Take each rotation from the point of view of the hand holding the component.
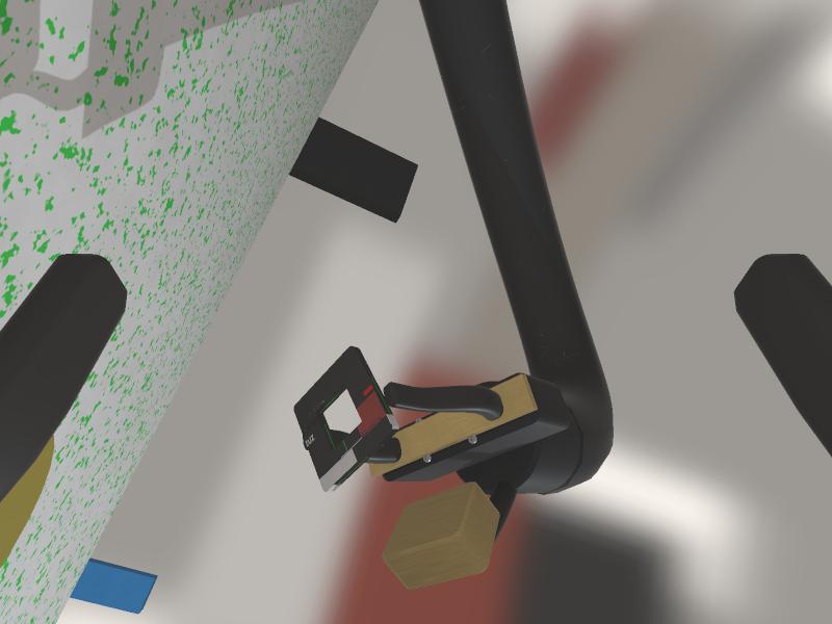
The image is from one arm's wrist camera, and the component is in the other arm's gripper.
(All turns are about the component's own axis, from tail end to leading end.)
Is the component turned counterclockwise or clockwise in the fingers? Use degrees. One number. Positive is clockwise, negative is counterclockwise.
17
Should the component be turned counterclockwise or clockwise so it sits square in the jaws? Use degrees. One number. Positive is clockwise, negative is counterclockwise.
-17
